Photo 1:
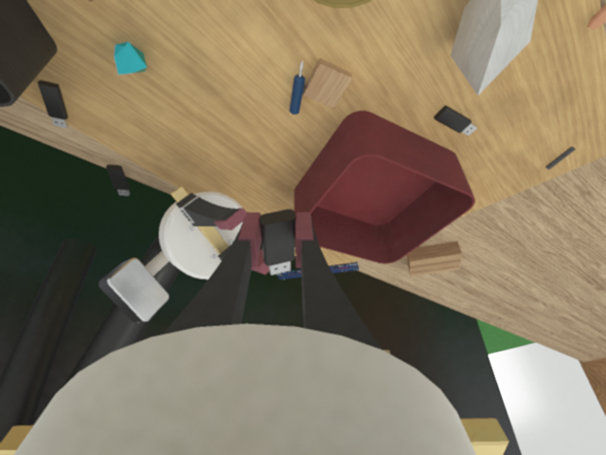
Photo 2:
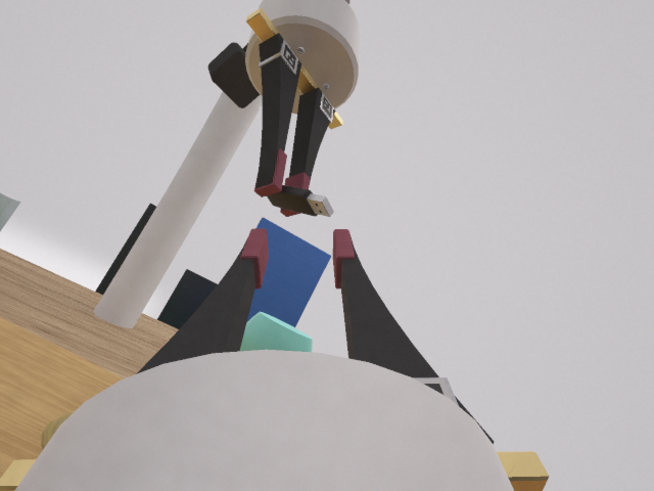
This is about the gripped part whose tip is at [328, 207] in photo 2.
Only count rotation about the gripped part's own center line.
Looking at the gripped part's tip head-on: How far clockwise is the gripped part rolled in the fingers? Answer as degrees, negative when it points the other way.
16

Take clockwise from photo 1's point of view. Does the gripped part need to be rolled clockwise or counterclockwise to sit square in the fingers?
Clockwise

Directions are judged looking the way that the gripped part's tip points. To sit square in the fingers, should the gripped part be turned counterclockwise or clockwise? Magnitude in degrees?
16° clockwise

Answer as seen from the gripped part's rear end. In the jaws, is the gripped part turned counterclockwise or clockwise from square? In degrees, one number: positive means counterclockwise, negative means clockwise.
16
